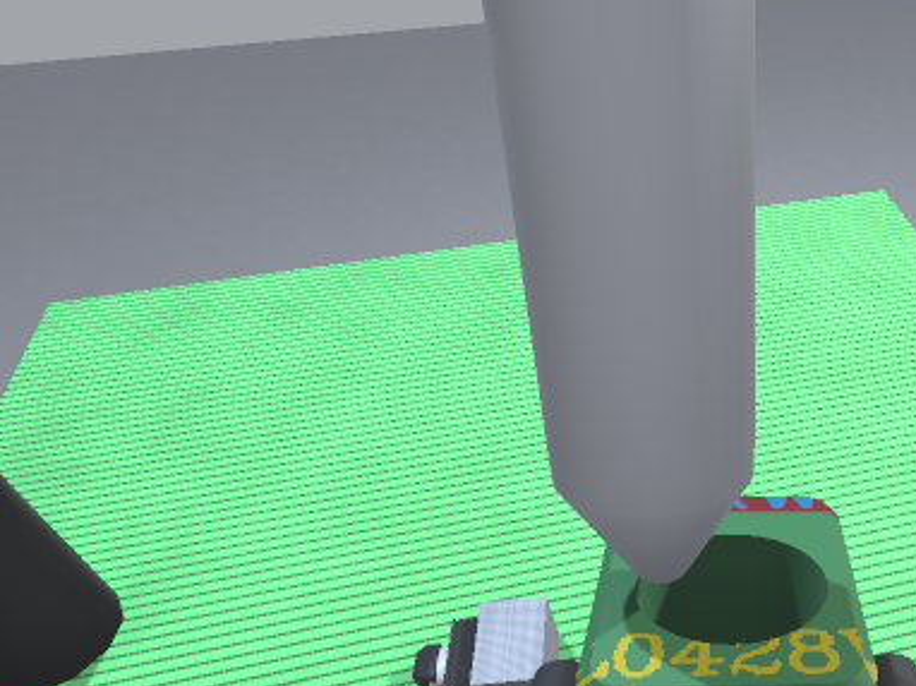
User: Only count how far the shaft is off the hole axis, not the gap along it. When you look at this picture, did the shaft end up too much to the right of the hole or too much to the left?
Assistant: left
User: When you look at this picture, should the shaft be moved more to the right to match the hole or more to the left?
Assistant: right
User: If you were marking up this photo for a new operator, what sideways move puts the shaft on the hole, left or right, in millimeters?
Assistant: Right, 10.7 mm
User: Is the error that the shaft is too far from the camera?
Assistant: Yes
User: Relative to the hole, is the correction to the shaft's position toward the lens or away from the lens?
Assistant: Toward the lens
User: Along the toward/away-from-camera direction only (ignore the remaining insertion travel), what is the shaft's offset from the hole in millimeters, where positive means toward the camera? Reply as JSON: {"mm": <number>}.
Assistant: {"mm": -2.0}
